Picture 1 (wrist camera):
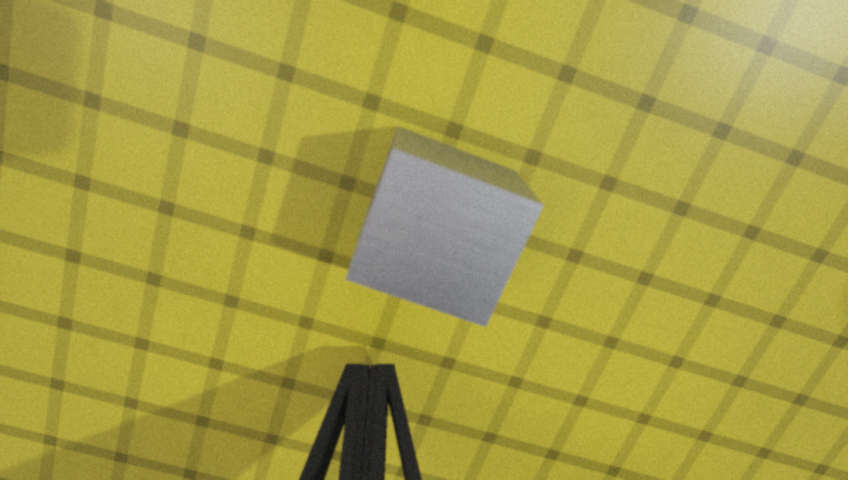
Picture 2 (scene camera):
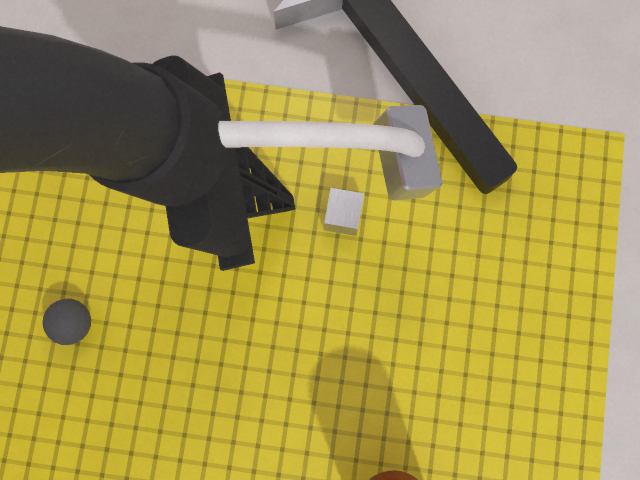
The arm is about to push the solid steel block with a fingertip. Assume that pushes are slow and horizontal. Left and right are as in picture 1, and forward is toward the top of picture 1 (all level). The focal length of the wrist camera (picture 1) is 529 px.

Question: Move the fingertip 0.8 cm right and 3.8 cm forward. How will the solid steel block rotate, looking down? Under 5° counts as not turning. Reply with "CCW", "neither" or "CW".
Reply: CW

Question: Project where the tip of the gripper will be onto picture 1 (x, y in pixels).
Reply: (405, 212)

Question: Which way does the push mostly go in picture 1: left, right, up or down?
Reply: up

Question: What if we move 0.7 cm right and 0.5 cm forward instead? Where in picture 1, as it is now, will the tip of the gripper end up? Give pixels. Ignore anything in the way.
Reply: (401, 354)
